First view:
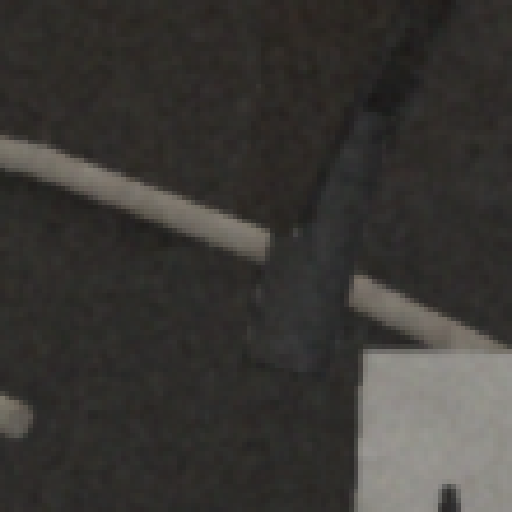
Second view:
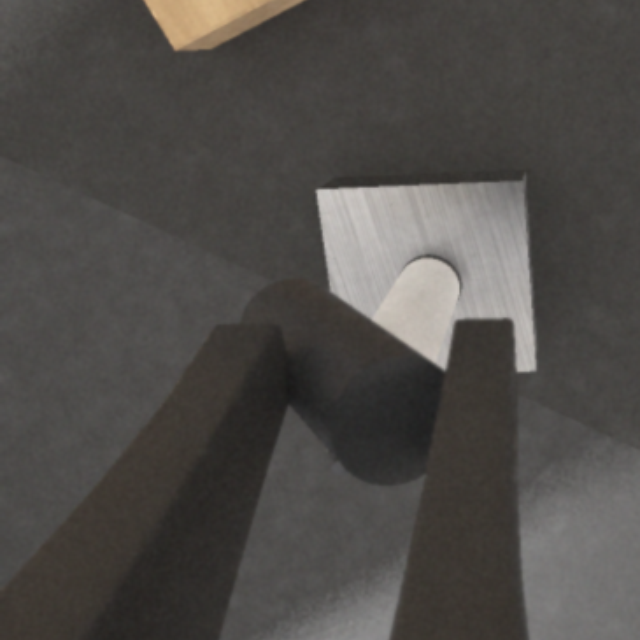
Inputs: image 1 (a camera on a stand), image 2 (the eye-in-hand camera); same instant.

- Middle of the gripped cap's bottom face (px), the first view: (285, 368)
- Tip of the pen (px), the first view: (449, 489)
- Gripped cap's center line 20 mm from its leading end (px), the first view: (327, 189)
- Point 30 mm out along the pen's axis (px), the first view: (455, 247)
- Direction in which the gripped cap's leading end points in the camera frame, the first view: [-0.23, 0.97, 0.12]
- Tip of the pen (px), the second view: (340, 468)
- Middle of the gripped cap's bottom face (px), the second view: (292, 327)
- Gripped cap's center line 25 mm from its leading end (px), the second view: (378, 403)
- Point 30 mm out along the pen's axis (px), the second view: (264, 624)
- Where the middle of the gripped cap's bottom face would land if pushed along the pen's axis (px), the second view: (316, 301)
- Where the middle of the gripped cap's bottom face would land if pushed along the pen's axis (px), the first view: (284, 443)
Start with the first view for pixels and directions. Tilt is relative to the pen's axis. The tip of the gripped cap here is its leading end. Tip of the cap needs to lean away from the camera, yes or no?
Yes
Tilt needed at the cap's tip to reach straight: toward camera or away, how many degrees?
Away, 27°
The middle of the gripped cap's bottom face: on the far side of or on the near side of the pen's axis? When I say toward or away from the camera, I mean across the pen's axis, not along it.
Far side
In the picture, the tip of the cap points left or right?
left
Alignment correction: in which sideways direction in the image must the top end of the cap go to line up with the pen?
Left
